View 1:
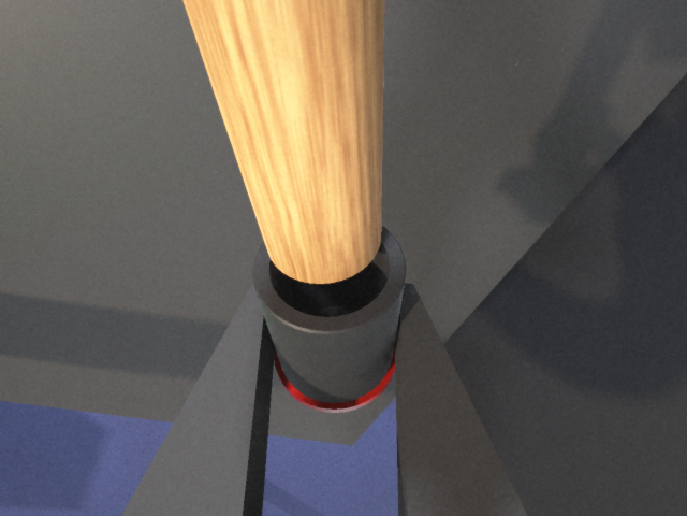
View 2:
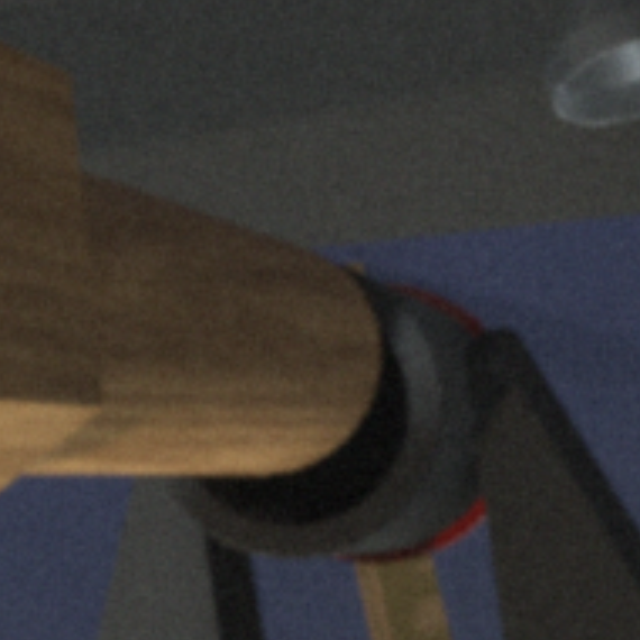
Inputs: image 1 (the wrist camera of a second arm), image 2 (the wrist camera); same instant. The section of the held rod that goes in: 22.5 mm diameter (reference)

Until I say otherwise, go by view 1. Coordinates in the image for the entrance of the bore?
(329, 264)

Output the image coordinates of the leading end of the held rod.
(324, 242)

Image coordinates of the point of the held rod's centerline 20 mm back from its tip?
(312, 164)

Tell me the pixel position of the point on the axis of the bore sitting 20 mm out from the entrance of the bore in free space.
(323, 188)

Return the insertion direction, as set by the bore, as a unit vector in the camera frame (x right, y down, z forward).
[0.00, 0.59, 0.81]

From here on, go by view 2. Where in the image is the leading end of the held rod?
(270, 358)

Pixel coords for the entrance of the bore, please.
(288, 408)

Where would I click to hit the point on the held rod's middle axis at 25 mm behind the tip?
(180, 343)

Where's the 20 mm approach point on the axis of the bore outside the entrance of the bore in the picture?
(228, 398)

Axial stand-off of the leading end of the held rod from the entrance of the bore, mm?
0.5 mm

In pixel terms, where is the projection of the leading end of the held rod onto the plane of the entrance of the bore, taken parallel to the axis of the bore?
(271, 359)

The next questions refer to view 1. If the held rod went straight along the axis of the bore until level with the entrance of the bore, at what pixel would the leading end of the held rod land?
(324, 243)

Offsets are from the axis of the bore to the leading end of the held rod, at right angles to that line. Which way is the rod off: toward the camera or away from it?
Away from the camera, 5.2 mm.

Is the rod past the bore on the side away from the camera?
Yes

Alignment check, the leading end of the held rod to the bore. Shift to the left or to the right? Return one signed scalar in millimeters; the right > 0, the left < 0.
+0.6
